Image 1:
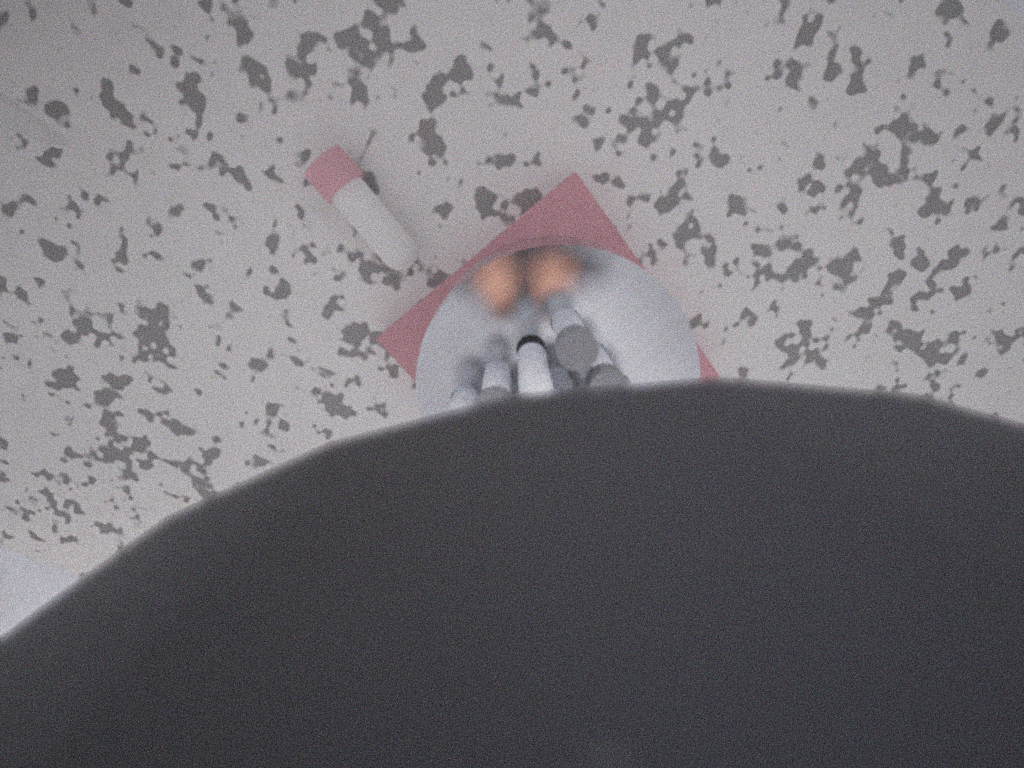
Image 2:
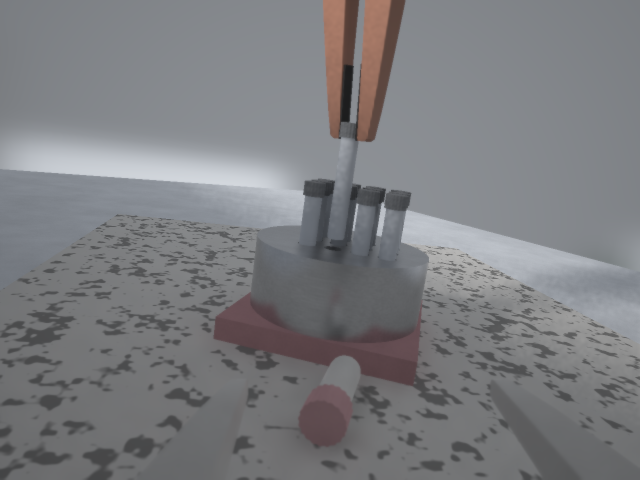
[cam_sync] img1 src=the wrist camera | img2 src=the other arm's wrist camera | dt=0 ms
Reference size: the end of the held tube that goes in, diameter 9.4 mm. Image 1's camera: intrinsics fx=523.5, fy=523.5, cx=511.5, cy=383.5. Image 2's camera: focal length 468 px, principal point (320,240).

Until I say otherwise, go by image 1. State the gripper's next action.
Move the held tube 0.7 mm toward the camera. Then slide it straight in.
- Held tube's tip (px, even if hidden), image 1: (531,355)
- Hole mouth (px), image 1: (531,348)
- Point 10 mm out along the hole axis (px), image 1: (532,357)
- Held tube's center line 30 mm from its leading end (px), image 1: (535,386)
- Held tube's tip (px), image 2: (335,238)
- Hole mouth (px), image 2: (333,248)
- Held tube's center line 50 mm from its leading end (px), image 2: (349,145)
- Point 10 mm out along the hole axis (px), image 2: (335,230)
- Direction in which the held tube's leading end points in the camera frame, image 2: [-0.13, 0.97, 0.20]
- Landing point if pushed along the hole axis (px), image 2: (334,248)
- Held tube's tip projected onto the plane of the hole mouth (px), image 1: (531,350)

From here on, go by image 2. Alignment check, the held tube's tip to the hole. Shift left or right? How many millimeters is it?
Left, 0.5 mm
